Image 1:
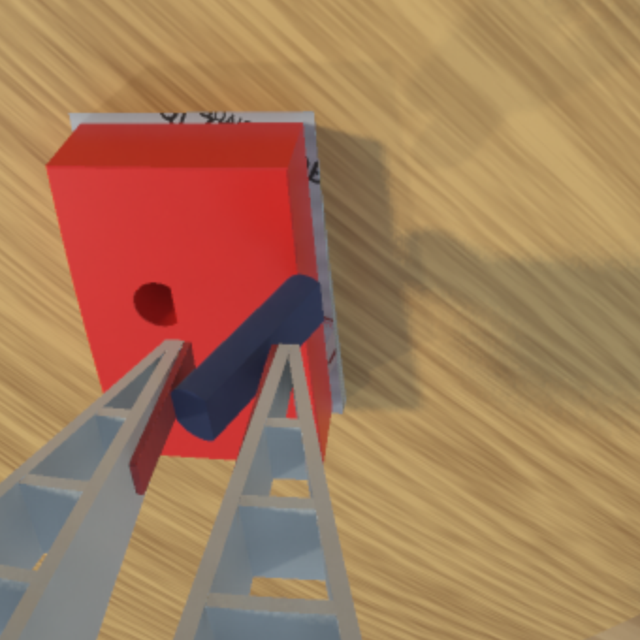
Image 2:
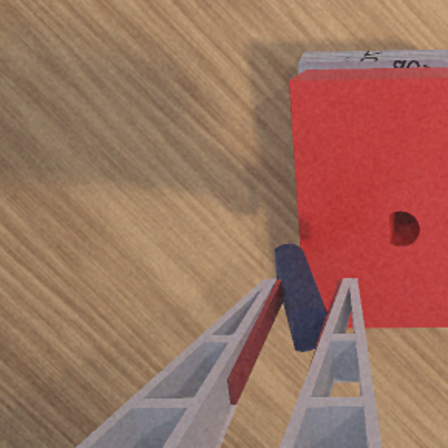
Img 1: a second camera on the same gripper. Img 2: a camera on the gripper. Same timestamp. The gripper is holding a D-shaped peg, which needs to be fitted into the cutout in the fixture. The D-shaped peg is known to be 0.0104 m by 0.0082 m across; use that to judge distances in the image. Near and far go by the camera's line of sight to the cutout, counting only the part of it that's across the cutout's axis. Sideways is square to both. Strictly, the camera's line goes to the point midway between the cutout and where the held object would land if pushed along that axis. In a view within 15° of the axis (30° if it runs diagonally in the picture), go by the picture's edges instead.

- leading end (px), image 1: (308, 298)
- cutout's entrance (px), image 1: (159, 305)
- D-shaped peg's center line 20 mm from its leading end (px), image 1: (247, 361)
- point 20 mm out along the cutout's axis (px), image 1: (130, 369)
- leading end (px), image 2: (286, 261)
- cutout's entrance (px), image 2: (400, 229)
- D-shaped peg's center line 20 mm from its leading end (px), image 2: (297, 296)
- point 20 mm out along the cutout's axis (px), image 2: (393, 263)
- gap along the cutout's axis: 5.4 mm
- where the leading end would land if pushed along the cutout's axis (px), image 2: (291, 252)
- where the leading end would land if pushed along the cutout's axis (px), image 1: (312, 281)
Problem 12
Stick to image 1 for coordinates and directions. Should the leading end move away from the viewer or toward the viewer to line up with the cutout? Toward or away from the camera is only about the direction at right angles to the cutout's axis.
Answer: away
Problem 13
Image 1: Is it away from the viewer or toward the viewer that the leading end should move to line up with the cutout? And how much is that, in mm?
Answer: 18.1 mm away
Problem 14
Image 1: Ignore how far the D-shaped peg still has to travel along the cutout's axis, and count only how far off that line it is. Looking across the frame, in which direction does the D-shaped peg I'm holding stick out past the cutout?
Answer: To the right.
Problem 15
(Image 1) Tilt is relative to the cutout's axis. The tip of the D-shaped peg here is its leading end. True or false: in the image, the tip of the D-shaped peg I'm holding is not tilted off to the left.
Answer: True
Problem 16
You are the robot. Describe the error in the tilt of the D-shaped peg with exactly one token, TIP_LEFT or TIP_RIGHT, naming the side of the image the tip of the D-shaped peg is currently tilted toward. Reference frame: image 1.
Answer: TIP_RIGHT
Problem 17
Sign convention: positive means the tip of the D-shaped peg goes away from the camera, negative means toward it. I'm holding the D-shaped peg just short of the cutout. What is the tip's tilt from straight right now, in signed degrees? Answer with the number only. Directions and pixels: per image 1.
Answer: -10
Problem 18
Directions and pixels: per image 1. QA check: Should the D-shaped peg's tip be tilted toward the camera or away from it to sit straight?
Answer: The tip should be tilted 10° away from the camera.
